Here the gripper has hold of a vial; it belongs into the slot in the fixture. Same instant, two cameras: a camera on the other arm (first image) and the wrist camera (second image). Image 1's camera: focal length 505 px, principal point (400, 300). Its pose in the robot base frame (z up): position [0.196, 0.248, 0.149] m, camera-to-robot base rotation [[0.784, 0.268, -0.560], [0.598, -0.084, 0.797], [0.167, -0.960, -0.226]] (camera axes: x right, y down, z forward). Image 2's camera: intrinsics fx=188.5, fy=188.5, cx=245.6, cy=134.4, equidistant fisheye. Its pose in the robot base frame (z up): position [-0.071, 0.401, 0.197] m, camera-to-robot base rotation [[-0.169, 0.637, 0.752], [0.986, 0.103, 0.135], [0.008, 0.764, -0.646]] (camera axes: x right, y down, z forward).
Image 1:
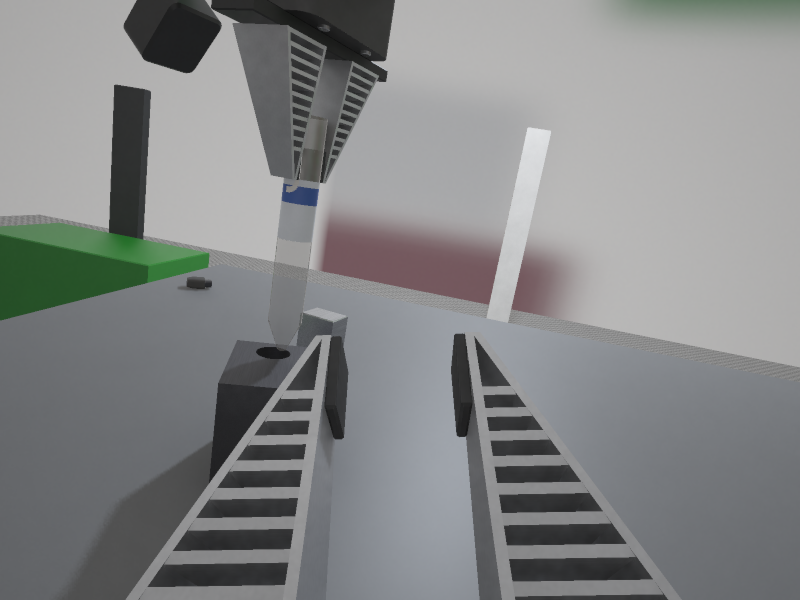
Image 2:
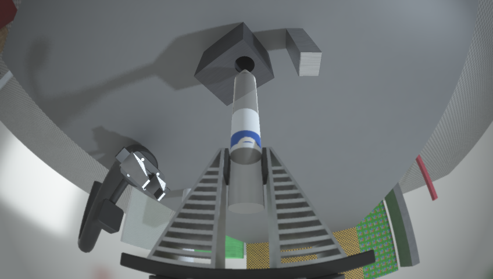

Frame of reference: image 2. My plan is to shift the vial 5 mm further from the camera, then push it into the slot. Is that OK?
Not yet. That move goes the wrong way. Move the vial 5 mm nearer to the camera. Then slide it straight in.
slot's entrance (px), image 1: (273, 352)
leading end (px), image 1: (281, 349)
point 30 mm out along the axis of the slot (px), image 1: (279, 296)
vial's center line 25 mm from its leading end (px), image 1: (287, 302)
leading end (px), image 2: (245, 71)
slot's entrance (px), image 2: (244, 65)
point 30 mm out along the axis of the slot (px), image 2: (244, 84)
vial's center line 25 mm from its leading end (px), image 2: (245, 88)
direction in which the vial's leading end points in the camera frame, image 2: [-0.01, -0.76, 0.65]
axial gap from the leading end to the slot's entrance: 3 mm
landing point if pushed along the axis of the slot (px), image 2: (245, 69)
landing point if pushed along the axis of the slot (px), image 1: (280, 355)
